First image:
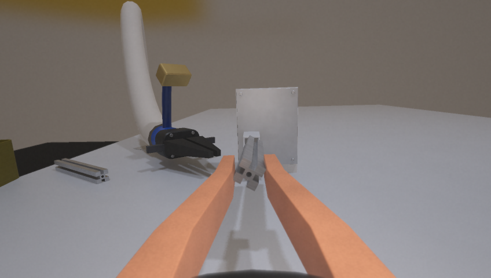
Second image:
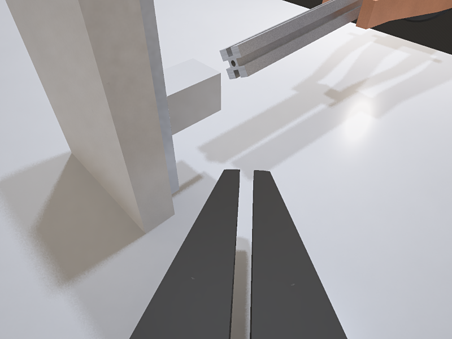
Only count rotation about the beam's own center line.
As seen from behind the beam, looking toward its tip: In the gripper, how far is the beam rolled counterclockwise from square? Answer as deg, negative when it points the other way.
-28

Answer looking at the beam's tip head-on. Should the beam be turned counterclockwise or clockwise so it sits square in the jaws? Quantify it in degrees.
clockwise, 28 deg
